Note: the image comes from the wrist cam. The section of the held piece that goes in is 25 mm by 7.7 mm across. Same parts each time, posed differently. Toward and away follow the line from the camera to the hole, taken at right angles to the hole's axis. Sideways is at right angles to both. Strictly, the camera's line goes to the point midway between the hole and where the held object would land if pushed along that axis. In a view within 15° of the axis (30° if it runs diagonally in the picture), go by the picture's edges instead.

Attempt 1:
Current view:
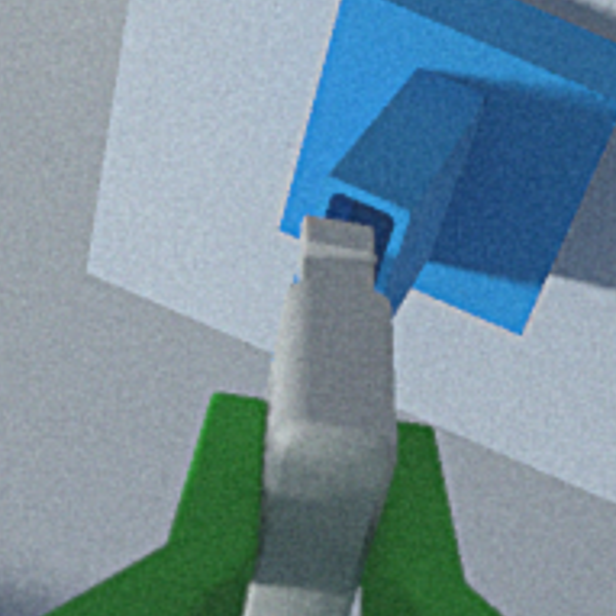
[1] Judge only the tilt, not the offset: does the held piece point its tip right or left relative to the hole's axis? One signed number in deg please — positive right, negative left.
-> -18
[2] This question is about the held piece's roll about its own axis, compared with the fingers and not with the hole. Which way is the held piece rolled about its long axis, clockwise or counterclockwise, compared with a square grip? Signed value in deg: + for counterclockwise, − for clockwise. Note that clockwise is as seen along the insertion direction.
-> 0
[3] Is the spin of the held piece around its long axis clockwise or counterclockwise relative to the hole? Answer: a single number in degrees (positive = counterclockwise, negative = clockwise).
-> 4
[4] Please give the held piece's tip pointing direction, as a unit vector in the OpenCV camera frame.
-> [-0.05, -0.68, 0.73]

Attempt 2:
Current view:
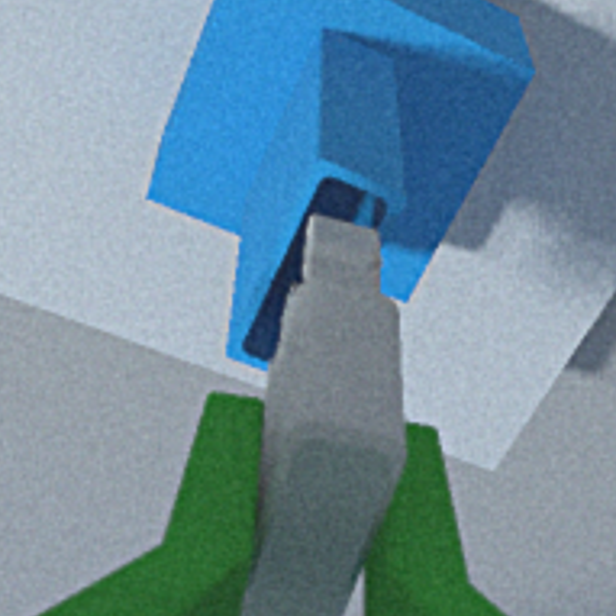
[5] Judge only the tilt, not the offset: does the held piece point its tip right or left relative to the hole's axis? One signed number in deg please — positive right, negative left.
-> 1
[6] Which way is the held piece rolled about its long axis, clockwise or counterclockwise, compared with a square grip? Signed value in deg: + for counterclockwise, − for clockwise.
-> -4
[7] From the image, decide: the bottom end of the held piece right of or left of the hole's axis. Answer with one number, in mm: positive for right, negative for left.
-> 1
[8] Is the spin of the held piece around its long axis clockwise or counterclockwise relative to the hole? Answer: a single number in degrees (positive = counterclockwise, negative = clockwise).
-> 9
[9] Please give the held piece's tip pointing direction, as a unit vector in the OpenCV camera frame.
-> [-0.05, -0.68, 0.73]

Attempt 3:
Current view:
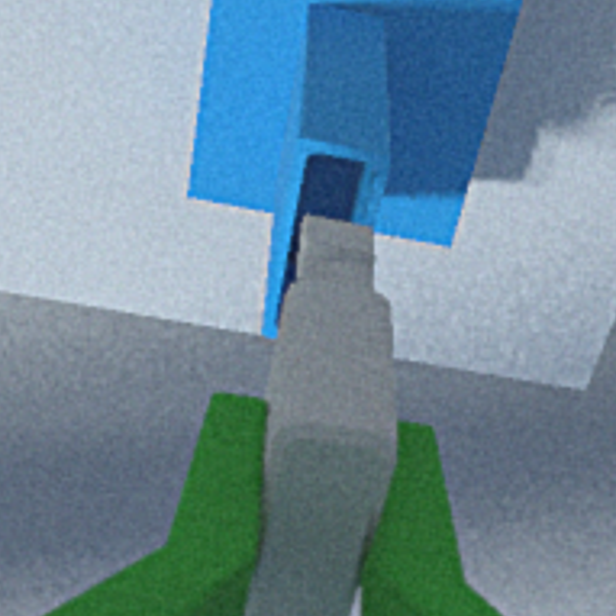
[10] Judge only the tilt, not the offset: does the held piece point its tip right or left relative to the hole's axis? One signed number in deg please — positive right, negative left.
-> 0
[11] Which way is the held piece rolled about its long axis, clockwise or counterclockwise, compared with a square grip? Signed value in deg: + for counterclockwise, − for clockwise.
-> 0
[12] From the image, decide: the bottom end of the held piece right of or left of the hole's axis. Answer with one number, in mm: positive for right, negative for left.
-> 0
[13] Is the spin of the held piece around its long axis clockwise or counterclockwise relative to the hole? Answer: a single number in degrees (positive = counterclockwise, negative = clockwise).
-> 0
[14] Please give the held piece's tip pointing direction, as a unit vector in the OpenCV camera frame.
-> [-0.05, -0.68, 0.73]

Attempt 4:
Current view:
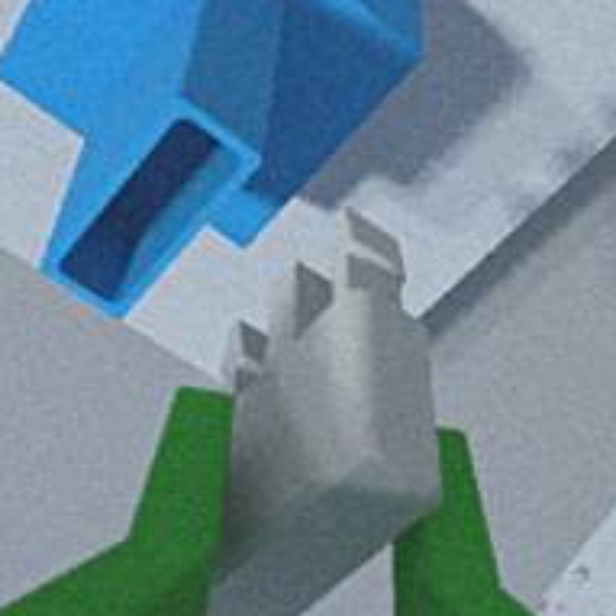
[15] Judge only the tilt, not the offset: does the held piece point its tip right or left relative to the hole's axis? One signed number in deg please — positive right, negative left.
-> -3
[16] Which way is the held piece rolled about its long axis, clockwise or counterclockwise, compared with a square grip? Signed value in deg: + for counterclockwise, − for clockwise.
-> -27
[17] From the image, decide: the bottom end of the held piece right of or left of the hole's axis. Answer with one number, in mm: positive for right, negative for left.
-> 19
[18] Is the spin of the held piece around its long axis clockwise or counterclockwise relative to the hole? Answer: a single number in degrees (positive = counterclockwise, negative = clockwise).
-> 1
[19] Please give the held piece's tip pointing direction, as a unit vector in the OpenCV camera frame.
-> [-0.06, -0.74, 0.67]

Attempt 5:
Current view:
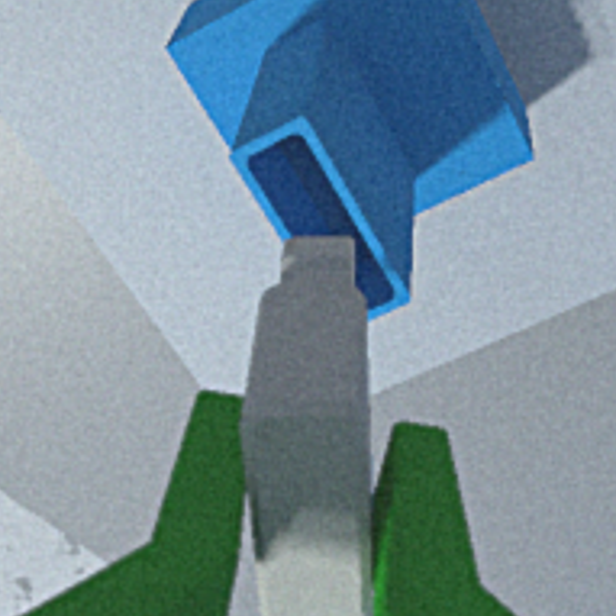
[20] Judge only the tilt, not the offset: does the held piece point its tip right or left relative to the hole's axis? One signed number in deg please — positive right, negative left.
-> -2
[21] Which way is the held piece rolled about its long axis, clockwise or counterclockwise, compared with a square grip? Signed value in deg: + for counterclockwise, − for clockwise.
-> 13
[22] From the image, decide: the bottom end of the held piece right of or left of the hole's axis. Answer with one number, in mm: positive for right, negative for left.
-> 2
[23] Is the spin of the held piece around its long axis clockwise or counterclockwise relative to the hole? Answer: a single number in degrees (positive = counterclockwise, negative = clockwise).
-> -27
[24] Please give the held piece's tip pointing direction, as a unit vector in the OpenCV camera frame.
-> [-0.04, -0.60, 0.80]

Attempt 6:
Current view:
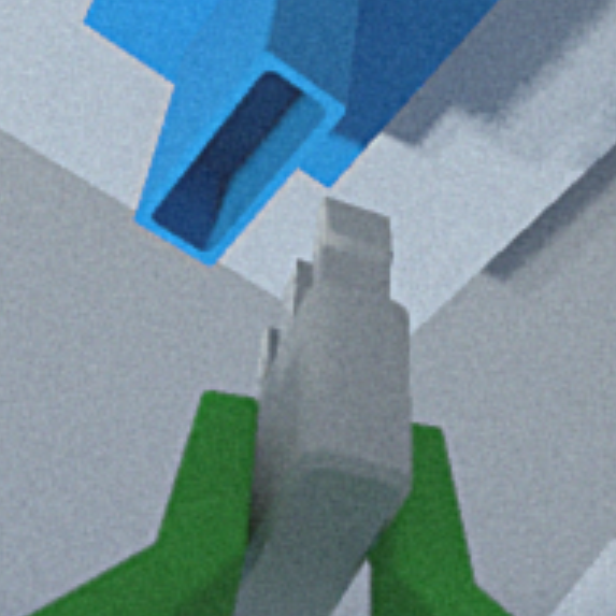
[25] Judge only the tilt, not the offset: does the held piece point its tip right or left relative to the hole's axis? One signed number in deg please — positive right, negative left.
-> -3
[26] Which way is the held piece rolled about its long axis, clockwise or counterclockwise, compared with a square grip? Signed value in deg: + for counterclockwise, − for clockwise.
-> -9
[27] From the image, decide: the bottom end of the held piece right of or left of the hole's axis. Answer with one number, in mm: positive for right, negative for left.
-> 12
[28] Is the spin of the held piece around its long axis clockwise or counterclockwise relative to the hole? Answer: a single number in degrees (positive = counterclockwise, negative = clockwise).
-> 16
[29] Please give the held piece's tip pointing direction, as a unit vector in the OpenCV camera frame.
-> [-0.02, -0.76, 0.65]

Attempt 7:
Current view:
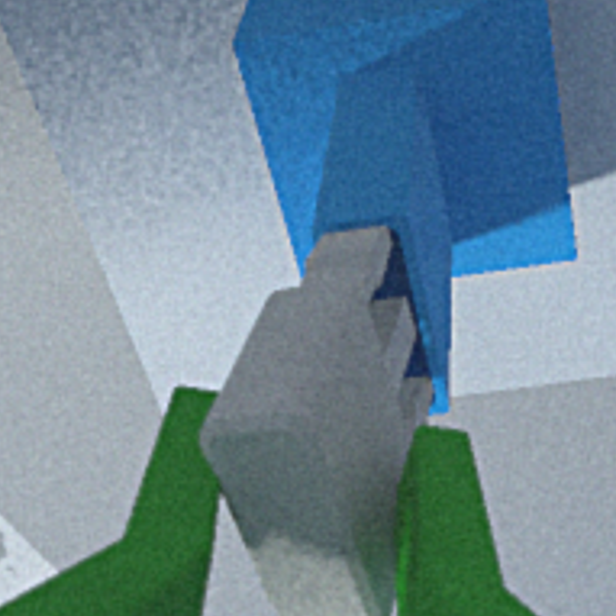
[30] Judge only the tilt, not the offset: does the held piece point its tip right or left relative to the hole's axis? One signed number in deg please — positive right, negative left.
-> 8
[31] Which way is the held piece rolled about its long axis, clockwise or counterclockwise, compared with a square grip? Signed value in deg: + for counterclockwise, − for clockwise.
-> 27
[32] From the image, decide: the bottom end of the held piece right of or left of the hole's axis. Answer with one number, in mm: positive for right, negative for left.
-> -1
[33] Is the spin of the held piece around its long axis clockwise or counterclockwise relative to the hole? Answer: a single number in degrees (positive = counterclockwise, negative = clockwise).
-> 3
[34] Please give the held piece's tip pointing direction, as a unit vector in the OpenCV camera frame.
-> [0.16, -0.64, 0.75]

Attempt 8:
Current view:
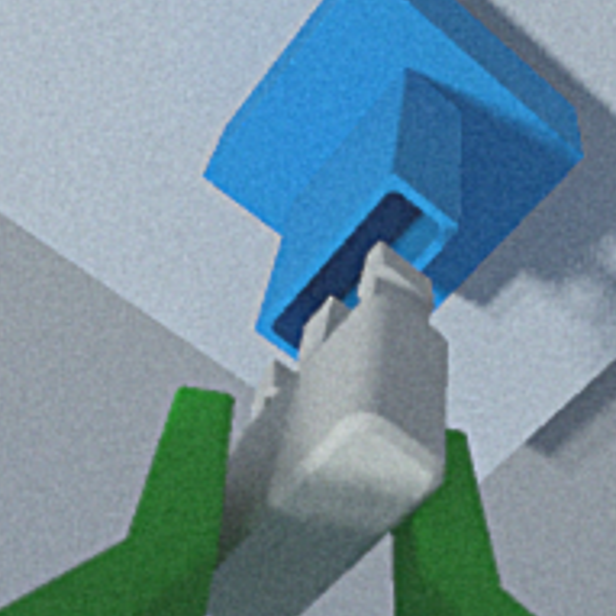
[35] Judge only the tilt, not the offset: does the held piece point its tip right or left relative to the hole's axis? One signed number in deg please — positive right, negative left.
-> 0
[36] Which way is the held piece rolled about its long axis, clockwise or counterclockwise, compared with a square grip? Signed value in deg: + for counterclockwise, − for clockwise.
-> -27
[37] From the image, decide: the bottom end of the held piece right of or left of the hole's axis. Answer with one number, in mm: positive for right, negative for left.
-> 0
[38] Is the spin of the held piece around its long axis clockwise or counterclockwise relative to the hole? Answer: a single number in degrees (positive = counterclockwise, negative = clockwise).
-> 0
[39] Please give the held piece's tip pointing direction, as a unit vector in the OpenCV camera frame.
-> [0.03, -0.59, 0.80]
